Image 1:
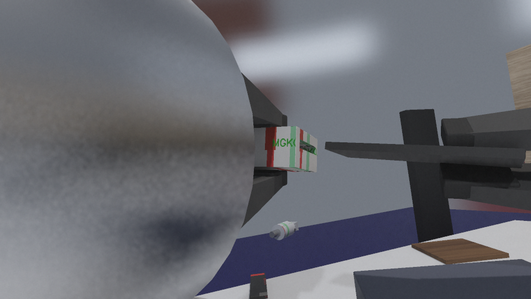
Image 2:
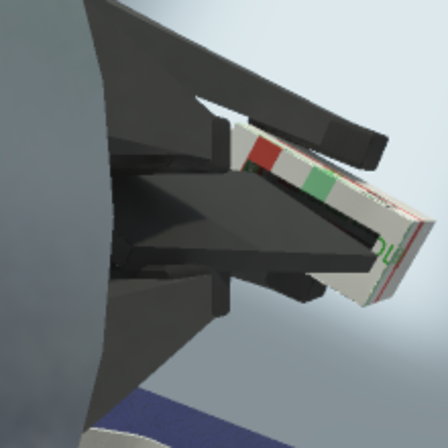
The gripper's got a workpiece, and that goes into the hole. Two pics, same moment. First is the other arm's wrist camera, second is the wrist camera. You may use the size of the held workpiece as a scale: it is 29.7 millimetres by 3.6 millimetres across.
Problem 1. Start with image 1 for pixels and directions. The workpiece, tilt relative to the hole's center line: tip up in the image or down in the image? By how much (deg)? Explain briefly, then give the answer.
Tip at x=337, y=150
50 mm back along its center line: x=447, y=155
If it were straight, that would be at x=447, y=149
The difference has a component of 5.6 px down in the image
At about 2.27 px/mm, that's 5.6 / 2.27 = 2.5 mm
Its tail end leans asin(2.5 / 50) = 3° that way, so its tip points up in the image
=> 3° up

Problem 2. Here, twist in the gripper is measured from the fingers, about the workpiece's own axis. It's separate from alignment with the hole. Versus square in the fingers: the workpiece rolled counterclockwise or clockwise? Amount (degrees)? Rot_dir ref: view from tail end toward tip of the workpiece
31° clockwise

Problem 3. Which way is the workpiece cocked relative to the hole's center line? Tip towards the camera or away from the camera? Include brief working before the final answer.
If it were straight, the workpiece would be seen about 79° from end-on
It's seen about 66° from end-on
Its tail end leans 79 - 66 = 13° towards the camera, so its tip points away from the camera
=> away

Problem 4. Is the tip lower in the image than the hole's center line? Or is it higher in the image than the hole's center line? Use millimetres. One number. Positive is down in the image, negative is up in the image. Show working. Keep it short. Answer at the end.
Tip at x=337, y=150, hole at x=308, y=147
Gap along the axis ≈ 14.1 mm
Pushed straight in, it lands at x=310, y=150
Its miss has a component of 2.6 px down in the image
Scale that way ≈ 1.91 px/mm
Offset = 2.6 / 1.91 = 1.4 mm
=> 1.4

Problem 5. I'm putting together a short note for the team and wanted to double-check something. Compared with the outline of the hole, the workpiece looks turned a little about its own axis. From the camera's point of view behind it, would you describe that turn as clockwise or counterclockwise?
Clockwise

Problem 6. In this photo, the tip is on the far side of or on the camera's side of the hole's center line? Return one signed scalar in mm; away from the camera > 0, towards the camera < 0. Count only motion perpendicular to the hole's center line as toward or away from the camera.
4.8

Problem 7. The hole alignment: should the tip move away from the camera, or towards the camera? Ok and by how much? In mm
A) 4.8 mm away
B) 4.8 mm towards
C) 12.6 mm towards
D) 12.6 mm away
B

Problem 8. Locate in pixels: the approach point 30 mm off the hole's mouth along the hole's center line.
x=368, y=147

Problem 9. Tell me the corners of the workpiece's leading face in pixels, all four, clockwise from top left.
x=325, y=141, x=348, y=150, x=347, y=157, x=324, y=149

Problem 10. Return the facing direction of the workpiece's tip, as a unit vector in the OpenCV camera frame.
[-0.81, -0.05, 0.59]

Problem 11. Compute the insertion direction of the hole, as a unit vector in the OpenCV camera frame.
[-0.92, 0.00, 0.39]

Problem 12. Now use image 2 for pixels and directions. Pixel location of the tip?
x=310, y=221

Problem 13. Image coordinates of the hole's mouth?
x=307, y=205

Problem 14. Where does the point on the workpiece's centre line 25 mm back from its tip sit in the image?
x=242, y=215

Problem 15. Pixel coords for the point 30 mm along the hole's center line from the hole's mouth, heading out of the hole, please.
x=266, y=203

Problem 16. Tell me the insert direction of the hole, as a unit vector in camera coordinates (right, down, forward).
[0.37, -0.02, 0.93]

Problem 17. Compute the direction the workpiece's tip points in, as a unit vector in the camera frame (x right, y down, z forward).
[0.57, 0.02, 0.82]

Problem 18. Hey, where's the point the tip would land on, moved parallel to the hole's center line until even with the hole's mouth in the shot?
x=327, y=221
